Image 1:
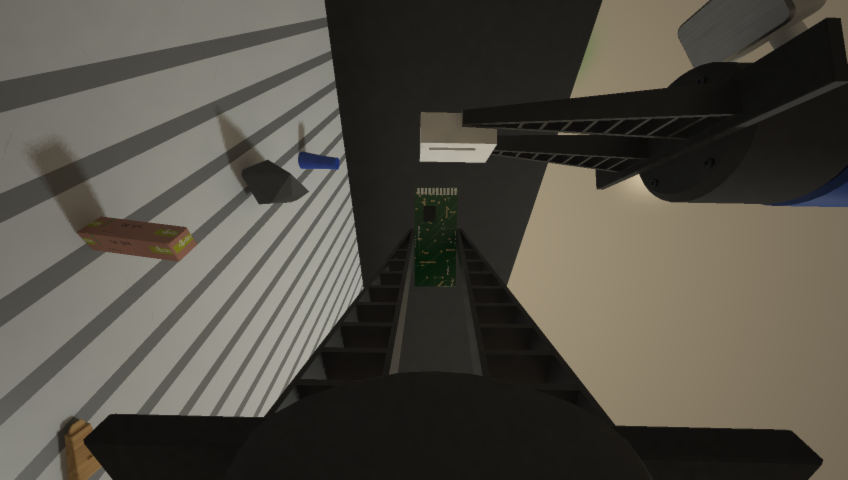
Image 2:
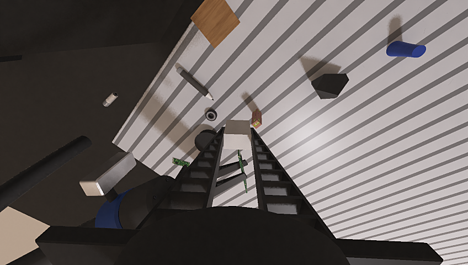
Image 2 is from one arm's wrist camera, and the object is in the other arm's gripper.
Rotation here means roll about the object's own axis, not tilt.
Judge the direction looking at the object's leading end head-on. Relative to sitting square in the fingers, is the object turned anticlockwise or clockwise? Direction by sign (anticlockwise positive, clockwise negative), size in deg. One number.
5.6

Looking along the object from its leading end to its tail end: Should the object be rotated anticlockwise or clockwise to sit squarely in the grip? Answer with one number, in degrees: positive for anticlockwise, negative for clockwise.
-5.6

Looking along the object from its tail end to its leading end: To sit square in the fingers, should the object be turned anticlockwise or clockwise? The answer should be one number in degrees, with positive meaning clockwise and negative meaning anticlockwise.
-5.6

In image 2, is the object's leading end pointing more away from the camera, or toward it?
toward

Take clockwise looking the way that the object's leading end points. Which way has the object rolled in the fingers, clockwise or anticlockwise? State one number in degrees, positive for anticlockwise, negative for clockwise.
-5.6
